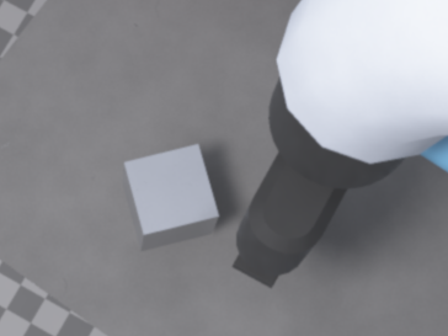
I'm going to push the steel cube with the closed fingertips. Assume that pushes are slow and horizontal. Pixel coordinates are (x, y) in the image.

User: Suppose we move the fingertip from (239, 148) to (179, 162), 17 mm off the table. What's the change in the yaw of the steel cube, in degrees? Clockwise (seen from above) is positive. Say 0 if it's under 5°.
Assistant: -33
